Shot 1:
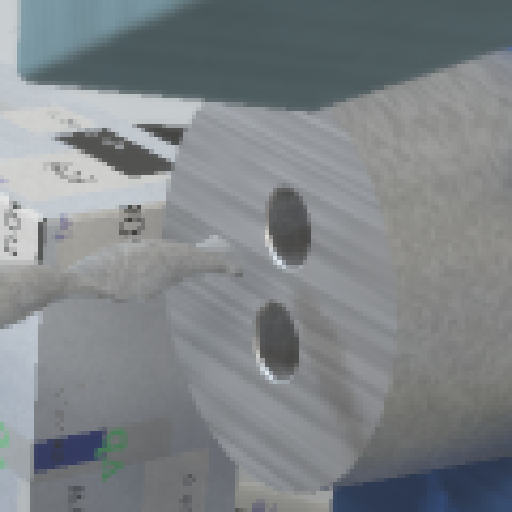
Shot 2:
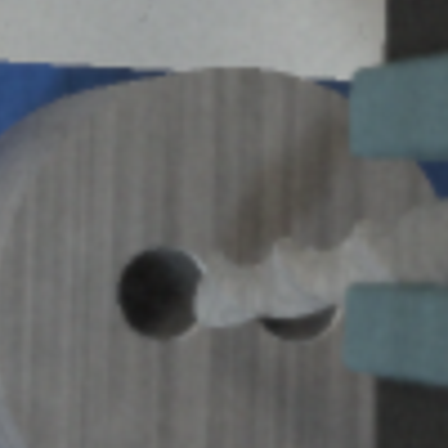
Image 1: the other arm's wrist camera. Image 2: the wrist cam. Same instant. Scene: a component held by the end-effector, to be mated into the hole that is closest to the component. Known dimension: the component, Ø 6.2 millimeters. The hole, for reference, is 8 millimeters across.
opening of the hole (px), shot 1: (287, 228)
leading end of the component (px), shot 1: (227, 256)
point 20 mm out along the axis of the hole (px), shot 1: (115, 252)
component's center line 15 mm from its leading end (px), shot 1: (103, 277)
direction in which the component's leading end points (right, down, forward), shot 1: [0.87, -0.19, 0.45]
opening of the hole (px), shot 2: (164, 293)
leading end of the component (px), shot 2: (213, 290)
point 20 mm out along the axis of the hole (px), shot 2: (245, 300)
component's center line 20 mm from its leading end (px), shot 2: (300, 274)
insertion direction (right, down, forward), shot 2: [-0.34, 0.00, 0.94]
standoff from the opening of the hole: 7.2 mm
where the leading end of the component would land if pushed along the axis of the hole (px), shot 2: (185, 288)
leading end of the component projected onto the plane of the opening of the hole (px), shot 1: (287, 247)

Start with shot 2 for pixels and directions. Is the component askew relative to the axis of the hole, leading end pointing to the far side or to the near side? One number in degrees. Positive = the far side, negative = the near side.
1

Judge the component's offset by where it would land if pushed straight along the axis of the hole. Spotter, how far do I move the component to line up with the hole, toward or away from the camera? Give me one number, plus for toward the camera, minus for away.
+1.8 mm
